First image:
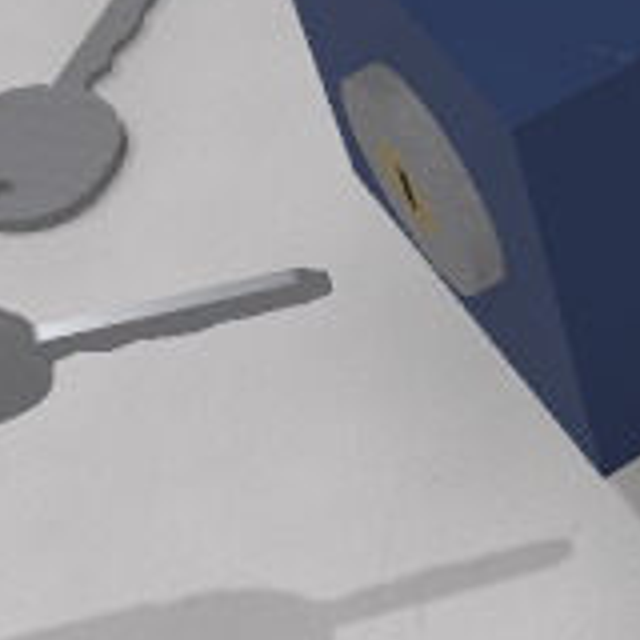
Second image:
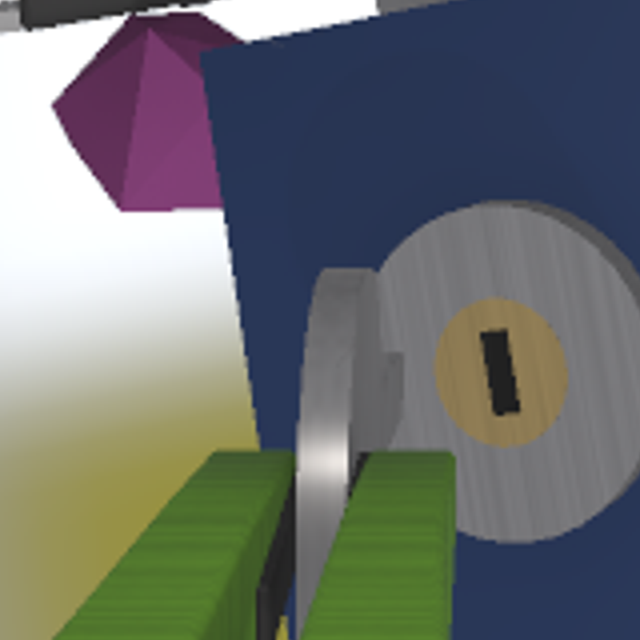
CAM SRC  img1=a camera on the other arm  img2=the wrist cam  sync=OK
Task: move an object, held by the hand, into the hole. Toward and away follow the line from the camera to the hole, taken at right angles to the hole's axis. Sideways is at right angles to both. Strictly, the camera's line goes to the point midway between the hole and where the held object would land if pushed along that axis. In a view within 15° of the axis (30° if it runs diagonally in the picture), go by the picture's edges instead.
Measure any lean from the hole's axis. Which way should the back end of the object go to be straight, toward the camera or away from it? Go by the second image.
Away from the camera, by 20°.

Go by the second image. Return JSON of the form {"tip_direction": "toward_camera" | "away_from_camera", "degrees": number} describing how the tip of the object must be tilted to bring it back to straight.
{"tip_direction": "toward_camera", "degrees": 20}

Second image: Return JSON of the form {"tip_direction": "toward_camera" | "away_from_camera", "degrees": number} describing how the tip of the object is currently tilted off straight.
{"tip_direction": "away_from_camera", "degrees": 20}

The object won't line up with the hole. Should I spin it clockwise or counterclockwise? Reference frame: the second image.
Spin it 11° counterclockwise.

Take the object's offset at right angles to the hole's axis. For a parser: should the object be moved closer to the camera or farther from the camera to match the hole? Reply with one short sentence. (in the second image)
It should be moved closer to the camera.

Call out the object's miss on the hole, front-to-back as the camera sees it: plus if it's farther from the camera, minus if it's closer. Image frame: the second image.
+2.8 mm

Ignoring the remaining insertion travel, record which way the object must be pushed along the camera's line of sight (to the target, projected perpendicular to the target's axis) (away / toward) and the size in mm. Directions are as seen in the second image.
Toward, 2.8 mm

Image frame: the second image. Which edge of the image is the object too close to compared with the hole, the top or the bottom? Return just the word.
top

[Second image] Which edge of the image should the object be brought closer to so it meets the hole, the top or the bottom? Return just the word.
bottom

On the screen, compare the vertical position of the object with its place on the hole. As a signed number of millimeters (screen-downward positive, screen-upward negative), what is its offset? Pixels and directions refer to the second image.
-3.9 mm
